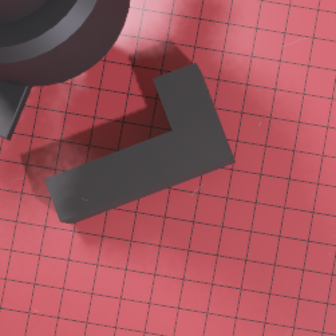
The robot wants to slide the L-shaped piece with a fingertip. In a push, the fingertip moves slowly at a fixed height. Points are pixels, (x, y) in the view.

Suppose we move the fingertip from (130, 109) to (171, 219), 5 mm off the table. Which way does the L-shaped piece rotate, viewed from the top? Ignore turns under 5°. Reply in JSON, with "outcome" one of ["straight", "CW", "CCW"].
{"outcome": "CCW"}
